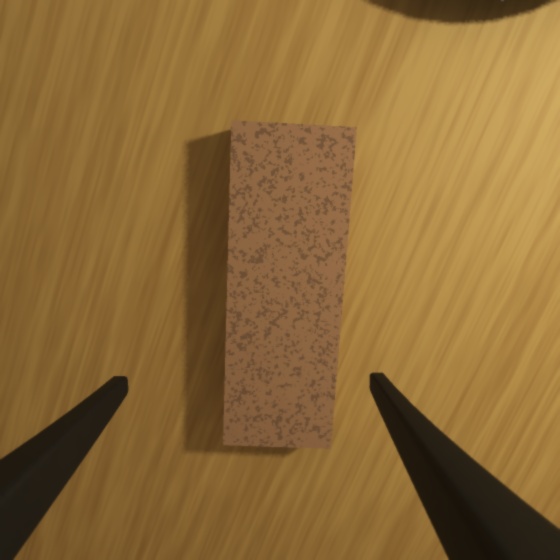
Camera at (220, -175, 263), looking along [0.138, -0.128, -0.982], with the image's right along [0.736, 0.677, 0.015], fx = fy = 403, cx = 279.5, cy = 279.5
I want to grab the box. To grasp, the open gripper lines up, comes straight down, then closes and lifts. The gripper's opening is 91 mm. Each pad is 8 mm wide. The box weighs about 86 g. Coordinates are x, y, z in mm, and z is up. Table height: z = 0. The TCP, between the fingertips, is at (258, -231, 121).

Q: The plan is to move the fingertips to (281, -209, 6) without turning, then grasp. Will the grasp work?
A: No.

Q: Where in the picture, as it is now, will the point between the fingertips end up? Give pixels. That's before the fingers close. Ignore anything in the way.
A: (307, 305)

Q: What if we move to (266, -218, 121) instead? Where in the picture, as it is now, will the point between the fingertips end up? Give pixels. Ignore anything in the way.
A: (287, 373)

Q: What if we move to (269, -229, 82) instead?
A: (273, 359)

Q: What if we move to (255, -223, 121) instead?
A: (256, 362)

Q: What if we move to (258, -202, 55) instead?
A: (293, 290)

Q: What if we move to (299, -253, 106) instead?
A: (285, 463)

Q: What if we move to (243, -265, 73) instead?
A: (186, 368)

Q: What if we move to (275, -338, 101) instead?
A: (122, 547)

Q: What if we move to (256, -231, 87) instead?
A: (250, 347)
